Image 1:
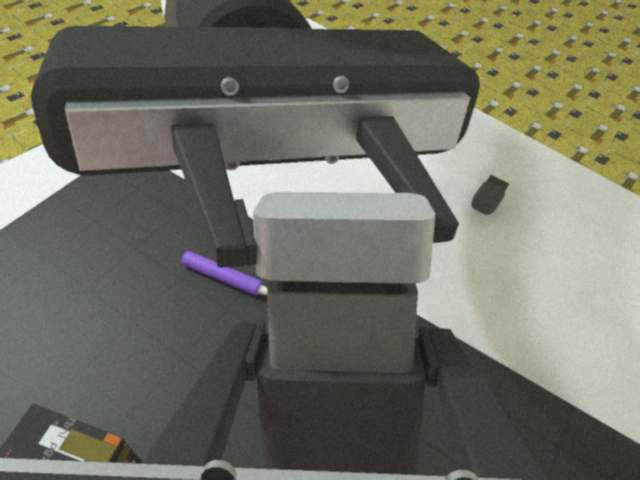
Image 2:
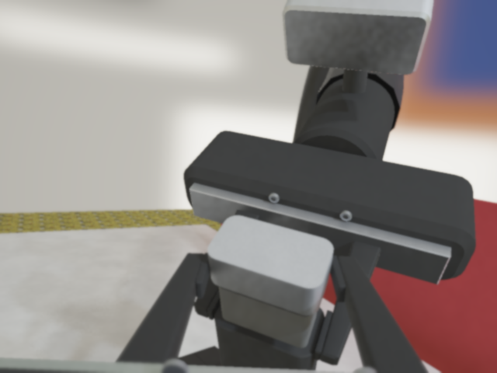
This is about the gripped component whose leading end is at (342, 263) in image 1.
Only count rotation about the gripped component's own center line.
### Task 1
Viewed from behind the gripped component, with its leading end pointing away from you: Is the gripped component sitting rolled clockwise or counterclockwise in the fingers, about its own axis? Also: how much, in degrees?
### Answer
clockwise, 20 degrees
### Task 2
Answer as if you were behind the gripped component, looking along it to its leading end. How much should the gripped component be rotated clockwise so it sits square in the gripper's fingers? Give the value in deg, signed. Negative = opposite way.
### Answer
-20
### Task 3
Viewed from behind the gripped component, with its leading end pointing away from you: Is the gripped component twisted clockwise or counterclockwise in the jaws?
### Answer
clockwise
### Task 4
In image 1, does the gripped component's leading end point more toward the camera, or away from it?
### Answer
away
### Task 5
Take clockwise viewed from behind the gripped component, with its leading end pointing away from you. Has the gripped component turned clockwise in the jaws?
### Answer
yes
